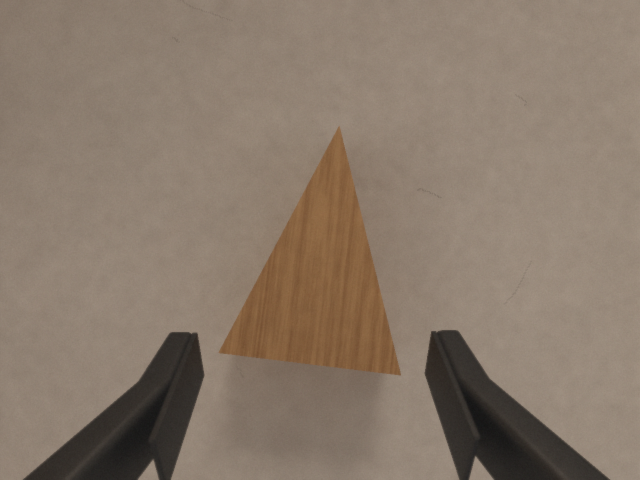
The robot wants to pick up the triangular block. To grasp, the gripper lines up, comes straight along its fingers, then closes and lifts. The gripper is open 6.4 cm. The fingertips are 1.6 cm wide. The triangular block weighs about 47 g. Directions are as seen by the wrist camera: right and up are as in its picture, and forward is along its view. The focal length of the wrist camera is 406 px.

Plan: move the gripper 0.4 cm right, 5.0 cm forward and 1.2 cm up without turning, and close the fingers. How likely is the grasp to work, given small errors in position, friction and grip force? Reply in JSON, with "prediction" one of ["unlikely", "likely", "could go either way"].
{"prediction": "unlikely"}

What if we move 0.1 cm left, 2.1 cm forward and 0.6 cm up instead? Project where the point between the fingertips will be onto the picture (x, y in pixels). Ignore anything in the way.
(314, 316)
